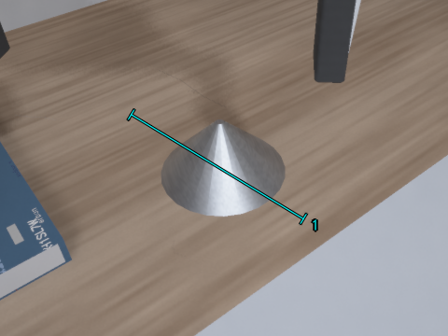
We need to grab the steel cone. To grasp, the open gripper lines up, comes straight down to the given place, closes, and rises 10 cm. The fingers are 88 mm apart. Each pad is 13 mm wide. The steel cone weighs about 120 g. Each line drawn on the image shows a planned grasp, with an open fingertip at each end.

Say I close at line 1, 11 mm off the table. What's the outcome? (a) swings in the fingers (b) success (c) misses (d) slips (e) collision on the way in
d
